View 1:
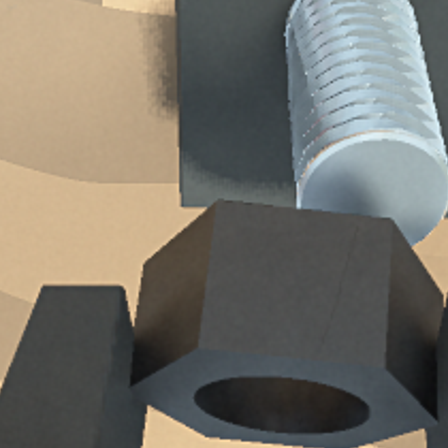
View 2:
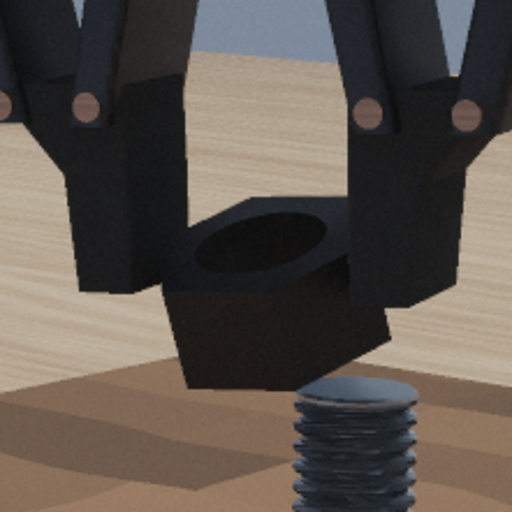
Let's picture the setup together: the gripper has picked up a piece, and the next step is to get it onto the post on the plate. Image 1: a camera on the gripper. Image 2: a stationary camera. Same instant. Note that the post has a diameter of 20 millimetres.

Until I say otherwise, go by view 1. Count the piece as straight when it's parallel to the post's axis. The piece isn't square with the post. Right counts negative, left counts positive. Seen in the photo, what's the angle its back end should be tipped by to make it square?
-9°
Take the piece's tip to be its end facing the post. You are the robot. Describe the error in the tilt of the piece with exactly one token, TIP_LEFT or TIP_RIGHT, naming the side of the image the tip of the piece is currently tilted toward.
TIP_RIGHT
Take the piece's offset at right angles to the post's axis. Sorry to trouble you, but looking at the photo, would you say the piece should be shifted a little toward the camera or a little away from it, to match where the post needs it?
toward
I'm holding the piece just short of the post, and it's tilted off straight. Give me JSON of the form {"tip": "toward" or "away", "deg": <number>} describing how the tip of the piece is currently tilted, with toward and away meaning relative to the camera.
{"tip": "toward", "deg": 19}
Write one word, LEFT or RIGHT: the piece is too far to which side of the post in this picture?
LEFT
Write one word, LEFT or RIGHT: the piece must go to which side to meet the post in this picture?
RIGHT
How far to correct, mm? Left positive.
-11 mm
